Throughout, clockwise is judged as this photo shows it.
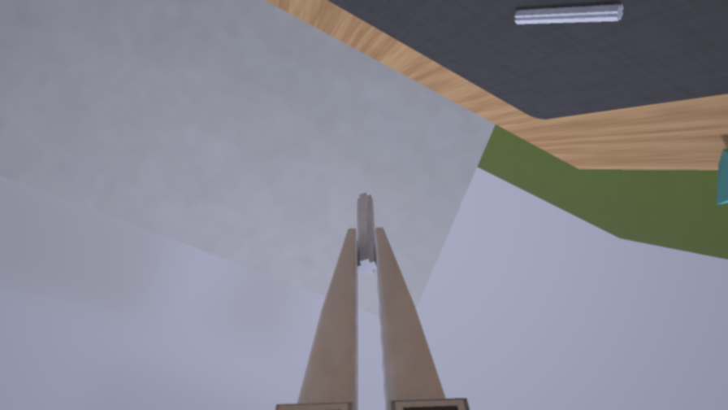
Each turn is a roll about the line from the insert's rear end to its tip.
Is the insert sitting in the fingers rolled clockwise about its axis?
no
